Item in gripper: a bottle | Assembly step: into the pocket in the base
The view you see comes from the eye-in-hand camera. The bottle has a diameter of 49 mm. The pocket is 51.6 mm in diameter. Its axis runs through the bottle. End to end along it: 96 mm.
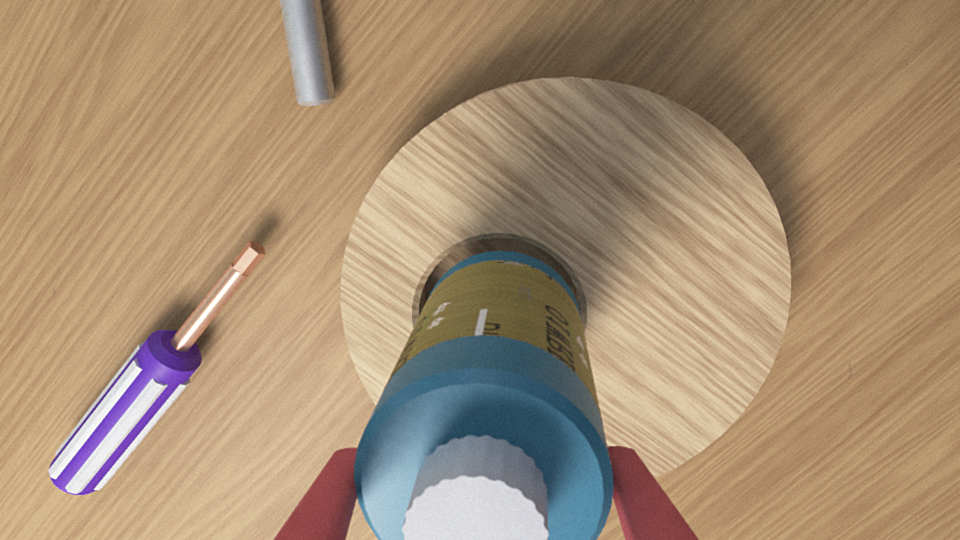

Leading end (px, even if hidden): [502, 324]
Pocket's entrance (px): [499, 317]
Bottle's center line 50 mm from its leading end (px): [492, 402]
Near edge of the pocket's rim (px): [500, 239]
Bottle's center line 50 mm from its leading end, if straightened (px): [501, 407]
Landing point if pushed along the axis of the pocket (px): [502, 322]
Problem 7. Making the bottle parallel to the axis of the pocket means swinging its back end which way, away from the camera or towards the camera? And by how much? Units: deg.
Away, 1°
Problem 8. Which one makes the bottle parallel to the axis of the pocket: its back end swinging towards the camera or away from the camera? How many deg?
Away, 1°
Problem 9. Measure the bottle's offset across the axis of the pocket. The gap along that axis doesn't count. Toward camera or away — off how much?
2 mm away from the camera.
